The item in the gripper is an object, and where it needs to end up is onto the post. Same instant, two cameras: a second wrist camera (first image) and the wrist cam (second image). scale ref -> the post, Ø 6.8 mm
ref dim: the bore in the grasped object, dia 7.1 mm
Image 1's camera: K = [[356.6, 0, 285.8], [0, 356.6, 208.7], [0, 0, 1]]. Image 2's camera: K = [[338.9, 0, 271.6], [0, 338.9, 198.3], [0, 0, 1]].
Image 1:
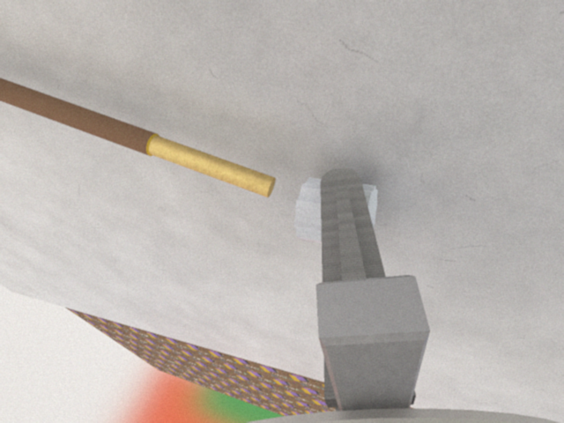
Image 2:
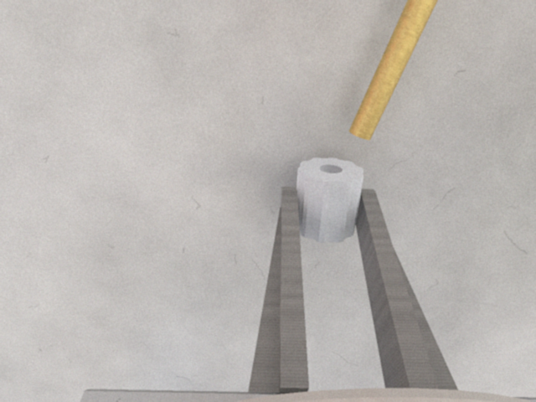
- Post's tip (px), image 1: (271, 187)
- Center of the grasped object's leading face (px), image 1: (306, 209)
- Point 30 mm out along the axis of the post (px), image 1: (362, 220)
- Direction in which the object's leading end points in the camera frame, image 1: [-0.92, -0.15, 0.37]
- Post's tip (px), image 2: (359, 135)
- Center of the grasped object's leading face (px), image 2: (330, 168)
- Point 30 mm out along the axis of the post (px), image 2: (320, 218)
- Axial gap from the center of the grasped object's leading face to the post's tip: 12 mm
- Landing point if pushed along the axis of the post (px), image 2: (347, 131)
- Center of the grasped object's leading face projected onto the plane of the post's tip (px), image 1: (270, 195)
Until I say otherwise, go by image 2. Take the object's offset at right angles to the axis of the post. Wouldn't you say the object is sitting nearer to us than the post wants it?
Yes
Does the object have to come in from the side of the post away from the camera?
No
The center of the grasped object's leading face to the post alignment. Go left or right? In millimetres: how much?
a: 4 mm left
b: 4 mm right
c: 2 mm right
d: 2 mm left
b
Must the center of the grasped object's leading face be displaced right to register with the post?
Yes
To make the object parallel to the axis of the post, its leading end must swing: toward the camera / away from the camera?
Away
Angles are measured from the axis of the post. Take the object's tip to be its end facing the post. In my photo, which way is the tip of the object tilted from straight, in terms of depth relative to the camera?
Toward the camera
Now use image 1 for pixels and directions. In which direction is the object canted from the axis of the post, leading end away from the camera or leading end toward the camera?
Away
